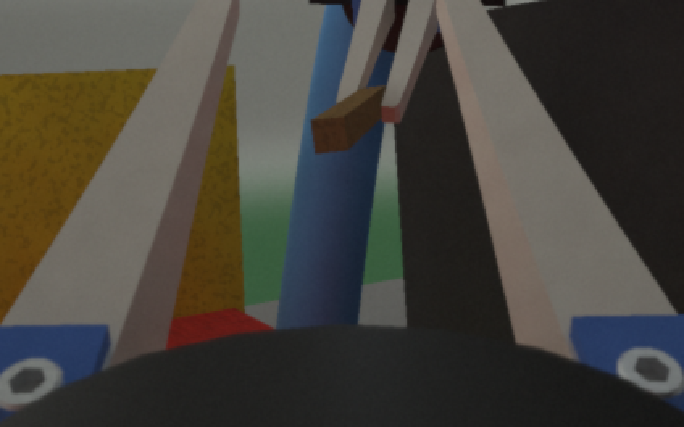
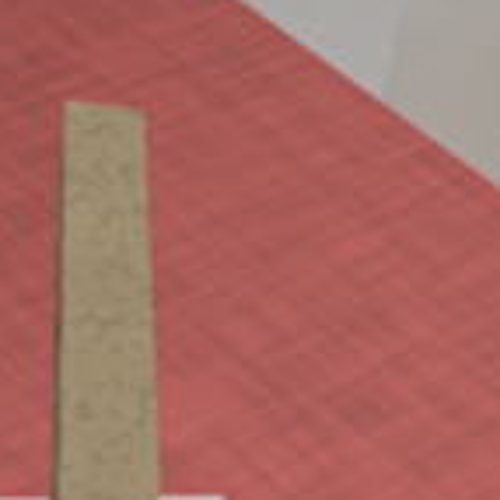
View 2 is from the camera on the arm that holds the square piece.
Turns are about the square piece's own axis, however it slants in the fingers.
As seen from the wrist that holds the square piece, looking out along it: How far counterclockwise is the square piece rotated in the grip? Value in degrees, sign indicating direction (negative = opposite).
-8

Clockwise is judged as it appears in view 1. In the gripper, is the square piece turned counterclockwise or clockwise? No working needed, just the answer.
Counterclockwise

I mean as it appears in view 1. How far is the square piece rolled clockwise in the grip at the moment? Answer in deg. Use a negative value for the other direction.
-8

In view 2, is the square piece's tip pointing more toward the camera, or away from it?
Away

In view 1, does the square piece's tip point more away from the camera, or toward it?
Toward

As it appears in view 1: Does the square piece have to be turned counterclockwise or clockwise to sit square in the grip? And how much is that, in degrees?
8 degrees clockwise
